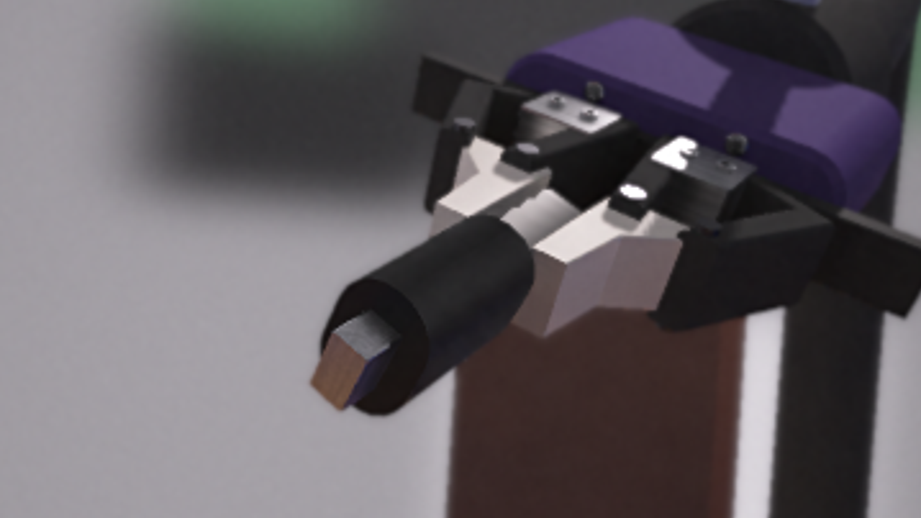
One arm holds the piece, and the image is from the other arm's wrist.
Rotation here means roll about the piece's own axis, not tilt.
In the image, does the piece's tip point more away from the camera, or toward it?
Toward
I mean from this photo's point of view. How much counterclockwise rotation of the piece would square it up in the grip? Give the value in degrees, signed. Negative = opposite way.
14
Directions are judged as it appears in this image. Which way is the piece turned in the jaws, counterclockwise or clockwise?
Clockwise
